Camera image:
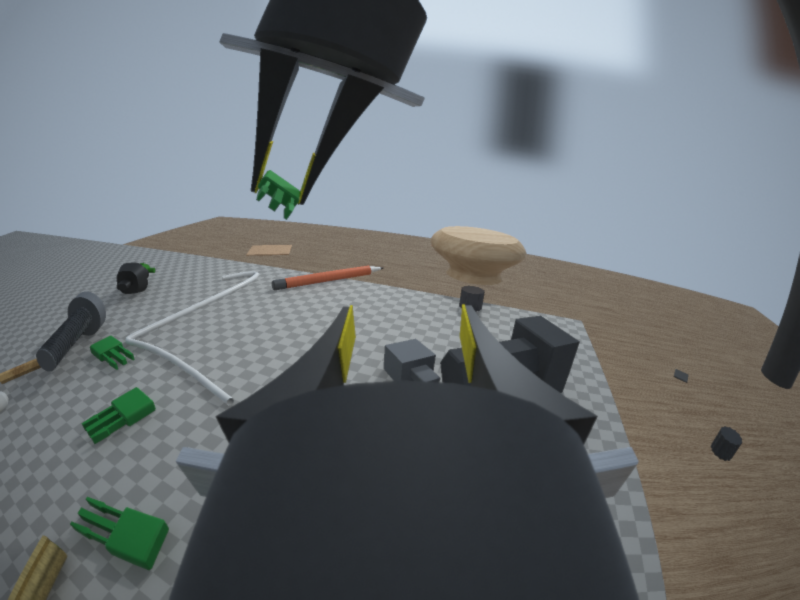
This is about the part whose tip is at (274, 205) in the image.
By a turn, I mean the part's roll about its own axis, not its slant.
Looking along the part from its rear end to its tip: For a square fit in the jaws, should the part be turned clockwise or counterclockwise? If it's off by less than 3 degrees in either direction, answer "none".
Clockwise

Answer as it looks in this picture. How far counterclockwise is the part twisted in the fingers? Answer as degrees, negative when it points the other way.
-20
